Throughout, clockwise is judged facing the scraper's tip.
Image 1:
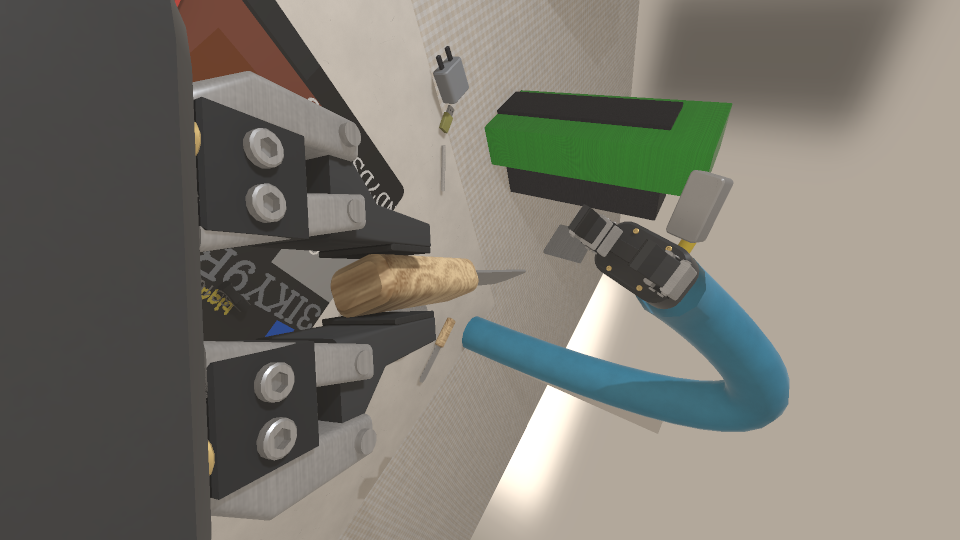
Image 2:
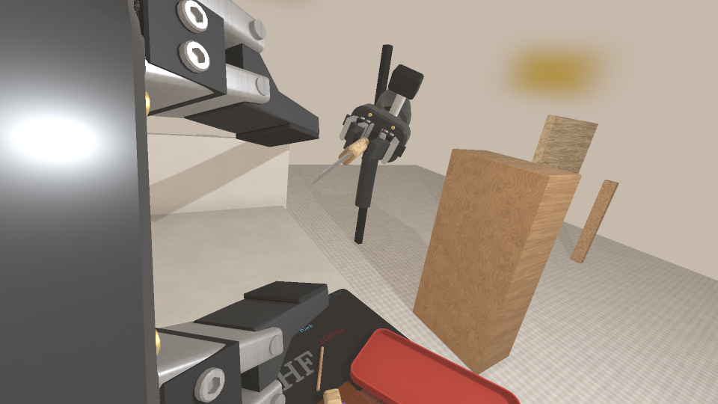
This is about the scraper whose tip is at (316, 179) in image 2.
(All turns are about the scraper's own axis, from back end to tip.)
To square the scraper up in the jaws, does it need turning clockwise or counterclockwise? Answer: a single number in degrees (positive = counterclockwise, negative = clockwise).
18
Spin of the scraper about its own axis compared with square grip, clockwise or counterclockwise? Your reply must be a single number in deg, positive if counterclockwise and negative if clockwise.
-18
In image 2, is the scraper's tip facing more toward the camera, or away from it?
toward
